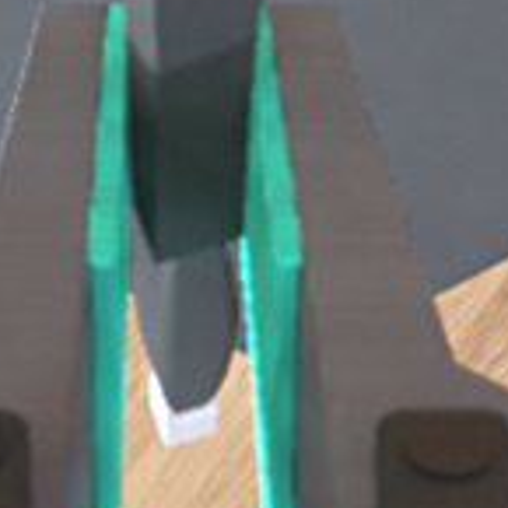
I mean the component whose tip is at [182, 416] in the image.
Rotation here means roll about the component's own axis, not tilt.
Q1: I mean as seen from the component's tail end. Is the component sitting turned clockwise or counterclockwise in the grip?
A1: Counterclockwise

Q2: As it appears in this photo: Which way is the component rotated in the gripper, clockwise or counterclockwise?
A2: Counterclockwise

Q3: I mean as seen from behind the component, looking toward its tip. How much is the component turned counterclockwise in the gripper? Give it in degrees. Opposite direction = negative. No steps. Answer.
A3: +19

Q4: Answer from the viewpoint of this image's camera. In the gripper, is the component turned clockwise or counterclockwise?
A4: Counterclockwise
